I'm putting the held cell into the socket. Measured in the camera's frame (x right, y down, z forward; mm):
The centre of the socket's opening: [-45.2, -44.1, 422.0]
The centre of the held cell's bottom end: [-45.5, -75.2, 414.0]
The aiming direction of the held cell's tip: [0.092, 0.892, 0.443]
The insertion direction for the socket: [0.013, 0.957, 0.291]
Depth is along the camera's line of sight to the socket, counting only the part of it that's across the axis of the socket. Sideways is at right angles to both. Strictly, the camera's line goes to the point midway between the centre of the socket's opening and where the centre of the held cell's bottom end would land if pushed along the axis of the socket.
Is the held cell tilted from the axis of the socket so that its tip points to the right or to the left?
right
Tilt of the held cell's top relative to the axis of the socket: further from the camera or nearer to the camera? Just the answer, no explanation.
nearer
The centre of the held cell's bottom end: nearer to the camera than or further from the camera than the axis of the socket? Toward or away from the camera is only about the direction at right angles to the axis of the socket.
further
